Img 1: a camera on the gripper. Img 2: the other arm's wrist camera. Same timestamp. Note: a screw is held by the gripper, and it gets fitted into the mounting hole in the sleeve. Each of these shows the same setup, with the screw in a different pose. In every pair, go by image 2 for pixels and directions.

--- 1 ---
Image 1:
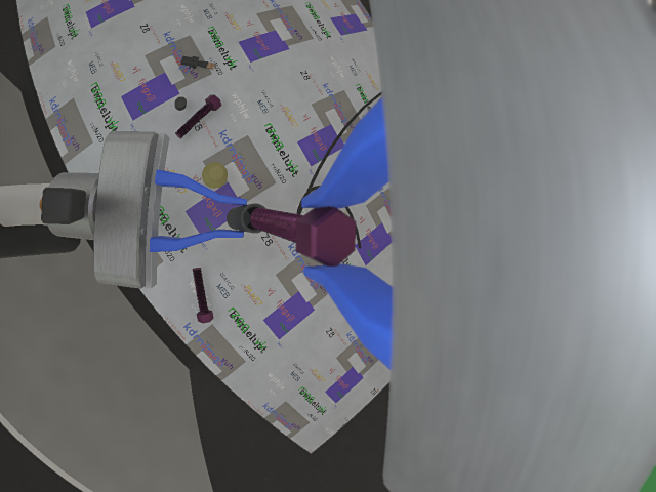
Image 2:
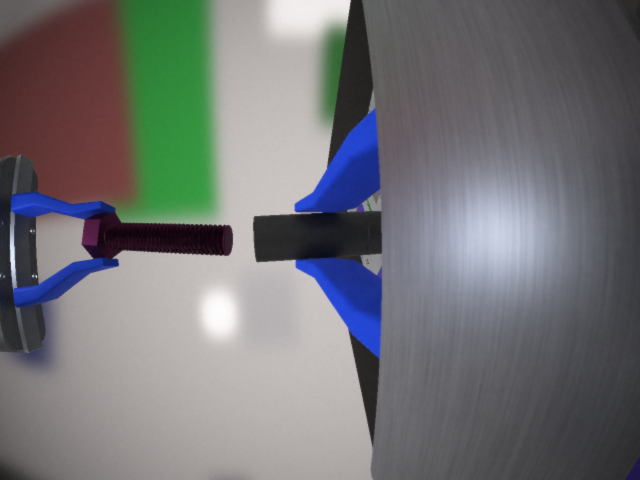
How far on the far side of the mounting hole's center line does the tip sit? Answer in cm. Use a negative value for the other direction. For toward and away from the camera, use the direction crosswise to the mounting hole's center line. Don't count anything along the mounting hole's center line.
0.01

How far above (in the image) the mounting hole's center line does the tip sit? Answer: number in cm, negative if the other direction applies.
0.02

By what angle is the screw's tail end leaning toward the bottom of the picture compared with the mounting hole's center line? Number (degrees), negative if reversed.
-5

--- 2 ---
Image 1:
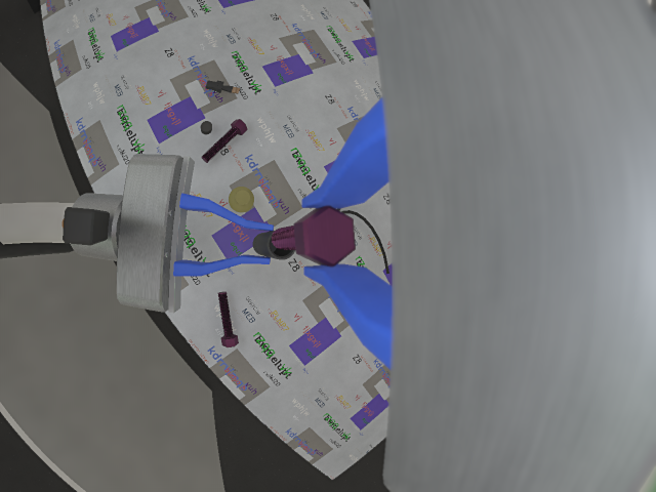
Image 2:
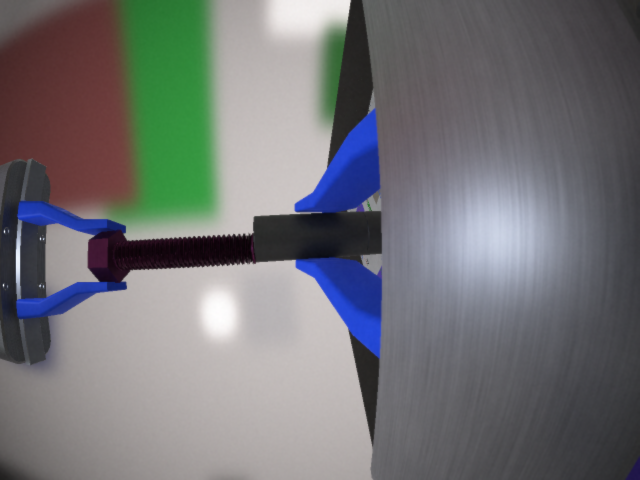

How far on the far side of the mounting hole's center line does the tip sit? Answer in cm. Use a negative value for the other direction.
-0.11

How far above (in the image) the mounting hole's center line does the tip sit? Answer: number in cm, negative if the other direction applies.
-0.45

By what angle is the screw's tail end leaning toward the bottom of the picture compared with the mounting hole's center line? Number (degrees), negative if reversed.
0

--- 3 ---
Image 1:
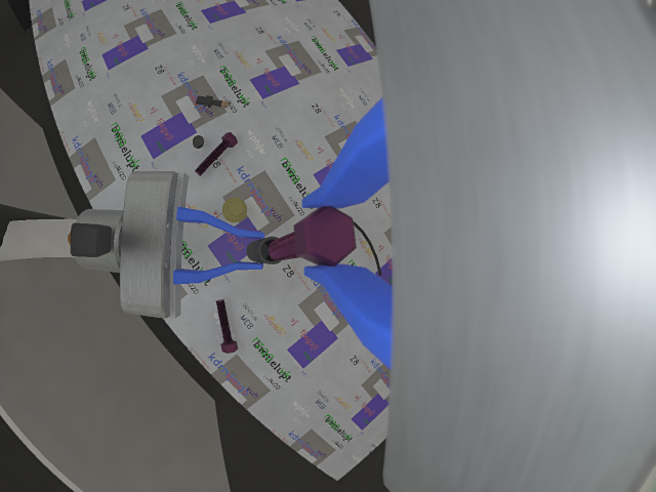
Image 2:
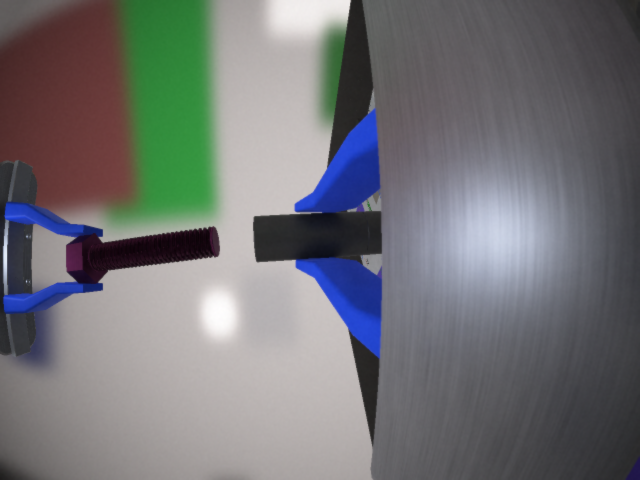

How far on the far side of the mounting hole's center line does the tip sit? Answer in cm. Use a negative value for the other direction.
-0.04

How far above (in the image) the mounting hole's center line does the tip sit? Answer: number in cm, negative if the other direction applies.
0.00

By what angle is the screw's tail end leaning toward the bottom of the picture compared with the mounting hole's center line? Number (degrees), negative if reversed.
4

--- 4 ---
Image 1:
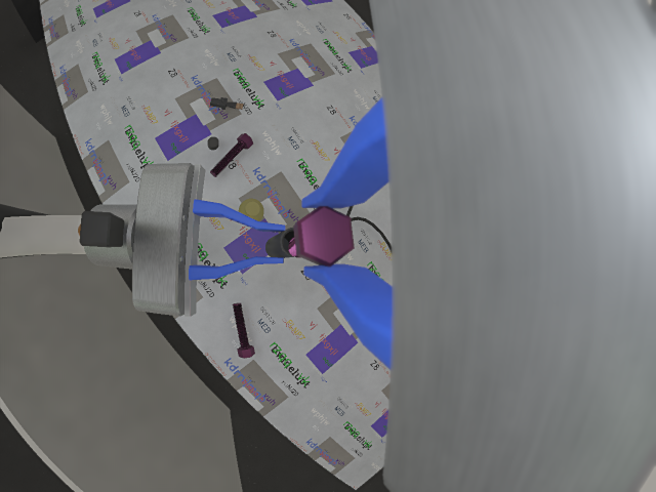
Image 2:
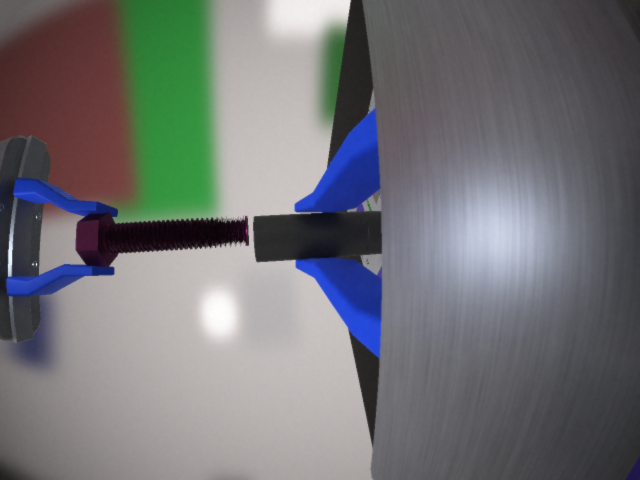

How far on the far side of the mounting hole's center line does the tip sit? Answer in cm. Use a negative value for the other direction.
0.23

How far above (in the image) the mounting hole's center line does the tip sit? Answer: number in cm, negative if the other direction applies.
0.44

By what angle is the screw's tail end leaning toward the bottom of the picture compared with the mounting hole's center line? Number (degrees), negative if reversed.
0
